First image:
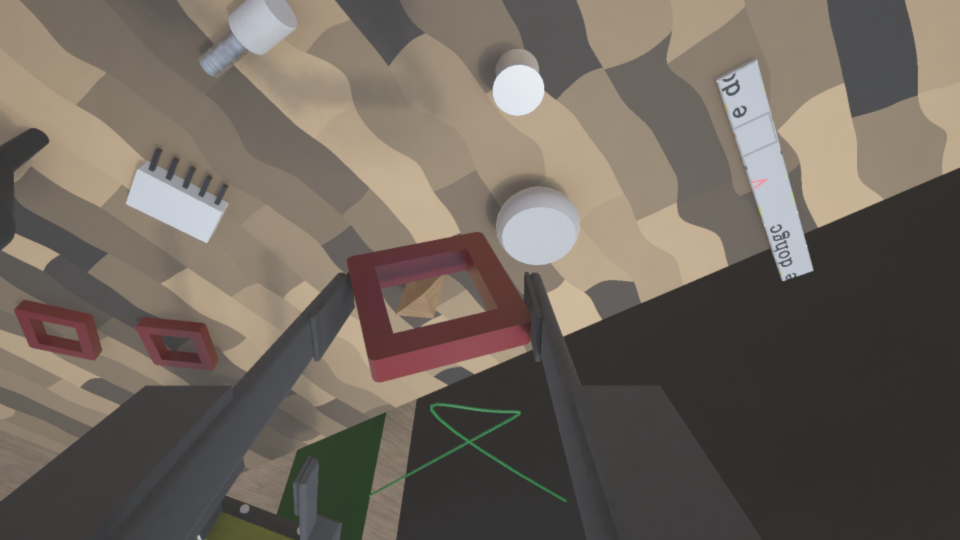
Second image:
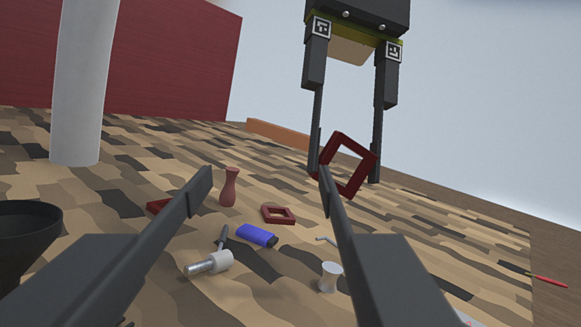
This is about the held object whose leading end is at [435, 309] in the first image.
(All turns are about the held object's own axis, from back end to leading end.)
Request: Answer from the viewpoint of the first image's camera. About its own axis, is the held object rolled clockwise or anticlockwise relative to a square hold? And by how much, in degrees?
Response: anticlockwise, 18.9°
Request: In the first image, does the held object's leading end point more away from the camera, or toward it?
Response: away
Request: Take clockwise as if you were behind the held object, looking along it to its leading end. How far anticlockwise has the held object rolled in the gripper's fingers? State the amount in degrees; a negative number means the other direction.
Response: 18.9
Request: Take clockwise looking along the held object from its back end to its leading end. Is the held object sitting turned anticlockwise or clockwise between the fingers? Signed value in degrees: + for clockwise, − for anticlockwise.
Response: -18.9
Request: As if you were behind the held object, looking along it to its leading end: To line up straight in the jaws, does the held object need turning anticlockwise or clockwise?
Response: clockwise
